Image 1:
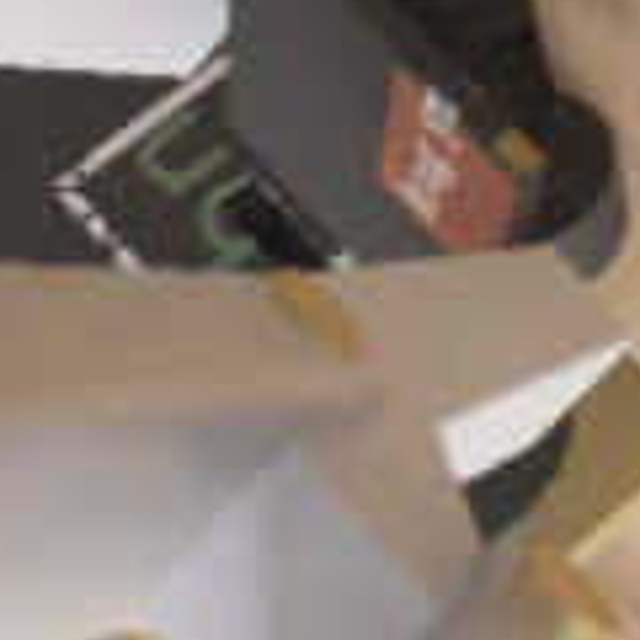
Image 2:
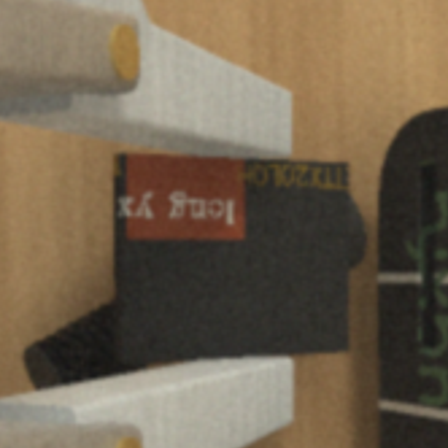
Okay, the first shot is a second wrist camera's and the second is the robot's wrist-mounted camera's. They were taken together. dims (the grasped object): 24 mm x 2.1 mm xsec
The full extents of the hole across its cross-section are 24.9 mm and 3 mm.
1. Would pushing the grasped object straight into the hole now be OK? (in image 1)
Yes. It's lined up and straight, so push it straight in.
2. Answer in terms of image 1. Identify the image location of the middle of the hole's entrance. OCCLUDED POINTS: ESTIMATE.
(346, 308)
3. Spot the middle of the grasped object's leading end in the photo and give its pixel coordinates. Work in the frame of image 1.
(354, 239)
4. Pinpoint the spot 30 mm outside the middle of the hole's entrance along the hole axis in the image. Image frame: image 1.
(370, 133)
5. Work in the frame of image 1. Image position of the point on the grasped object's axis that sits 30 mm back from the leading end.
(381, 32)
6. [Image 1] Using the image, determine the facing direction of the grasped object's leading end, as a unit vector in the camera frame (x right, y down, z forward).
[-0.05, 0.39, 0.92]
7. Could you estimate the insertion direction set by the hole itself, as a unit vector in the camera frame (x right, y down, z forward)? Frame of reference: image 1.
[-0.05, 0.39, 0.92]
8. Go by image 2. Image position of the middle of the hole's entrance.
(426, 257)
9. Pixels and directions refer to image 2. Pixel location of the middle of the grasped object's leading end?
(345, 257)
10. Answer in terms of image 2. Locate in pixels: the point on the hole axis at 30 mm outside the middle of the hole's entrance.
(233, 258)
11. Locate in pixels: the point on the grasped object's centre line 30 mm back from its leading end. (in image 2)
(132, 258)
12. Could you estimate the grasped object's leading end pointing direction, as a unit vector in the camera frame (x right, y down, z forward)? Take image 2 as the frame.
[0.85, -0.02, 0.52]
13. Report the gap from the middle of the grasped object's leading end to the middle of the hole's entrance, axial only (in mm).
14 mm
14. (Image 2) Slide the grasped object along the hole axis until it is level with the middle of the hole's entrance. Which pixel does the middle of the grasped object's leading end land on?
(427, 257)
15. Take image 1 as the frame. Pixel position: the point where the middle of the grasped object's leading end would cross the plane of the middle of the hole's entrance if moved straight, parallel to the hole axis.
(344, 310)
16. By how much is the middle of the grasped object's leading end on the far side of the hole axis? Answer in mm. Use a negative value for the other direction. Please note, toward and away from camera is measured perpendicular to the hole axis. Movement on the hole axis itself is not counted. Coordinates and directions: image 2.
0
